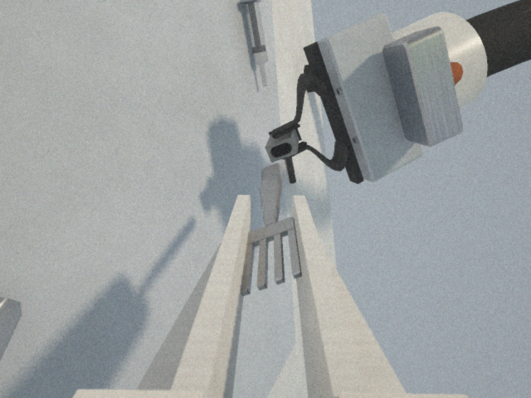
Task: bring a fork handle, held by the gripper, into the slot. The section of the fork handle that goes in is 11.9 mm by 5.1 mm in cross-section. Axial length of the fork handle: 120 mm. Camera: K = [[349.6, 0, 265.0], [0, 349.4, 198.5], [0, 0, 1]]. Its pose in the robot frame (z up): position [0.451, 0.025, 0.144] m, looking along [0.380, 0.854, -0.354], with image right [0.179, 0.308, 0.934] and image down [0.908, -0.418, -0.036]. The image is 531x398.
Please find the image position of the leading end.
(271, 167)
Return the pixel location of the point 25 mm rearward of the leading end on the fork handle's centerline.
(271, 180)
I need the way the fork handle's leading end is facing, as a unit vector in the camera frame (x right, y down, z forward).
[0.02, -0.36, 0.93]
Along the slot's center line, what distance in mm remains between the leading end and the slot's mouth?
13.4 mm
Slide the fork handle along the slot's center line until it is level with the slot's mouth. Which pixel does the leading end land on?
(273, 160)
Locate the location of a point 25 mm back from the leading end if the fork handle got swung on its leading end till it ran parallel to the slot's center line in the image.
(266, 182)
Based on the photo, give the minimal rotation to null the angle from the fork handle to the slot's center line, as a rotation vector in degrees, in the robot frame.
[6, 0, 2]
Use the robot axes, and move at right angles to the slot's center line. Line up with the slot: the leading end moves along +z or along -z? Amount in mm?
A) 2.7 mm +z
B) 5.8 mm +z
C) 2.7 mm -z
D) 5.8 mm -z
B
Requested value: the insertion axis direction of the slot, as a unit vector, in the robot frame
[0.00, 0.98, -0.20]
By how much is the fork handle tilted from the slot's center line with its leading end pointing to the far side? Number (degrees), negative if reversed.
4
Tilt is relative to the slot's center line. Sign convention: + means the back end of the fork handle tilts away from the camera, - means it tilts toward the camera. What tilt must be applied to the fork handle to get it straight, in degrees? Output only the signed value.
+4
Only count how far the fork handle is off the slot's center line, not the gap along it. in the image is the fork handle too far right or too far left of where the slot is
too far left
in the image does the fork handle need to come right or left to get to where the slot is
right
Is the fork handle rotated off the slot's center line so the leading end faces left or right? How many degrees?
5 degrees left
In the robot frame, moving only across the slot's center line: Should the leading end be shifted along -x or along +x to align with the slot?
-x
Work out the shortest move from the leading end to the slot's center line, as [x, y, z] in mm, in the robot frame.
[-6.1, 1.1, 5.8]
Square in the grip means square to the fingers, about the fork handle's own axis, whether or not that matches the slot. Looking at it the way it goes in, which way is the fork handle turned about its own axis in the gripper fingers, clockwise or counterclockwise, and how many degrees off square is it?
22° counterclockwise
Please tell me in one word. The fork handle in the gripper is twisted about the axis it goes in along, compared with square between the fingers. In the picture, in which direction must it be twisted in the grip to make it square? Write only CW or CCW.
CW
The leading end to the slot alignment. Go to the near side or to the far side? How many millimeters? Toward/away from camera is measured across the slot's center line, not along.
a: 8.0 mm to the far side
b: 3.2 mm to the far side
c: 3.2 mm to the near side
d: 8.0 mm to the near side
d
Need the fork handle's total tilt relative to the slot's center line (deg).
7
